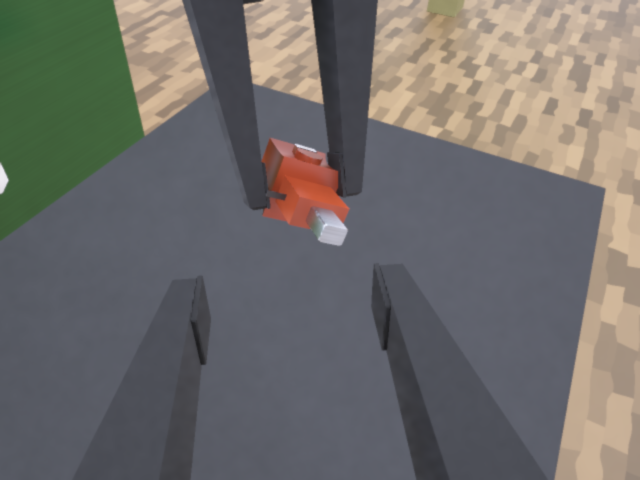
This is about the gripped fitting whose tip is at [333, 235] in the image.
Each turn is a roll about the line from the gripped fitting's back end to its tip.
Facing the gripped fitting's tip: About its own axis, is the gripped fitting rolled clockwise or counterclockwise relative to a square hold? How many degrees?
clockwise, 23 deg
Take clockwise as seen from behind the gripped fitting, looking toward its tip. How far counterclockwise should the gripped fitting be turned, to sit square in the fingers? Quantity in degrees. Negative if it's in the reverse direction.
-23
